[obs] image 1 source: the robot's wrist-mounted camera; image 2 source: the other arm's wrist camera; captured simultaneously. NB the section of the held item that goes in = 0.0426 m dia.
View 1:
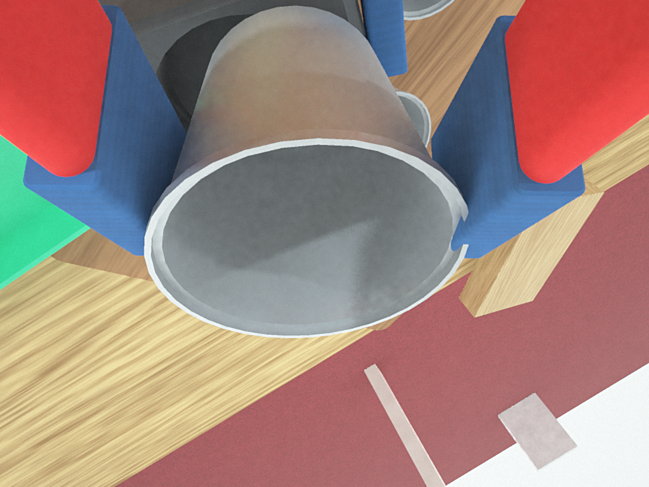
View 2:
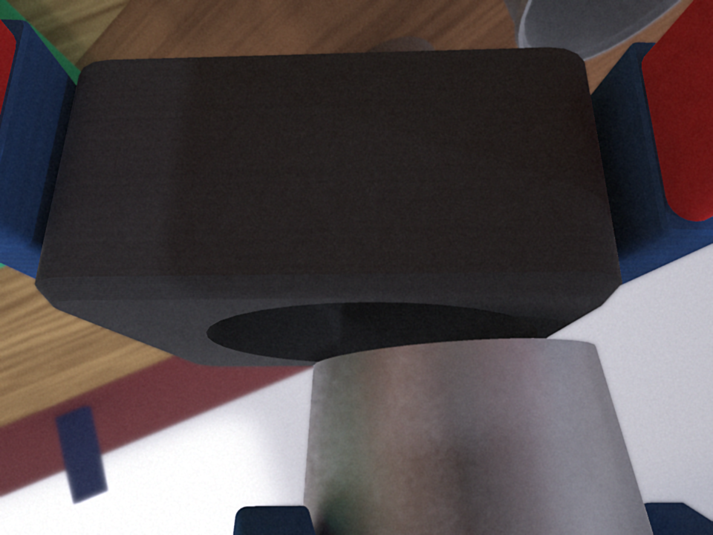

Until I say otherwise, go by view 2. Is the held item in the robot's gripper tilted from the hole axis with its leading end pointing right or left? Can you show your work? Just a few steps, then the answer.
Leading end at [448, 360]
20 mm back along its center line: [463, 498]
If it were straight, that would be at [456, 499]
The difference has a component of 7.2 px right
At about 6.98 px/mm, that's 7.2 / 6.98 = 1.0 mm
Its rear end leans asin(1.0 / 20) = 3° that way, so its leading end points left
So: Left
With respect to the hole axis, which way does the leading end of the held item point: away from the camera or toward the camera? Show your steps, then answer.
Leading end at [448, 360]
20 mm back along its center line: [463, 498]
If it were straight, that would be at [456, 499]
The difference has a component of 0.7 px away from the camera
At about 1.04 px/mm, that's 0.7 / 1.04 = 0.7 mm
Its rear end leans asin(0.7 / 20) = 2° that way, so its leading end points toward the camera
So: Toward
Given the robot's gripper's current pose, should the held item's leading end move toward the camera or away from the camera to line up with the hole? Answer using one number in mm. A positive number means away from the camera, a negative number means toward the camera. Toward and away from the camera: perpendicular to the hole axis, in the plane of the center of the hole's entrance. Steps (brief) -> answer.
View 2: leading end at [448, 360], hole at [370, 341]
View 1: leading end at [295, 95], hole at [259, 118]
Let g be the gap along the axis, d the offset away from view 2's camera, and s the offset to the right in view 2
s ≈ 12.7 mm
In view 2 it looks 2.9 mm out along the axis: 0.98 g + 0.17 d - 0.01 s = 2.9
In view 1 it looks -6.6 mm out along the axis: 0.59 g + 0.69 d - 0.41 s = -6.6
Solving: g = 4.0 mm, d = -5.5 mm
So: 5.5
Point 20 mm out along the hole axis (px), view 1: [255, 169]
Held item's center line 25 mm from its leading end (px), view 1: [302, 164]
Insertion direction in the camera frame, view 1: [-0.04, -0.78, 0.62]
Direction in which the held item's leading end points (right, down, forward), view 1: [-0.10, -0.79, 0.61]
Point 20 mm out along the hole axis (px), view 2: [371, 466]
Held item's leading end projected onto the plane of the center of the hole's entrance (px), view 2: [447, 334]
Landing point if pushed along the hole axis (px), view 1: [295, 85]
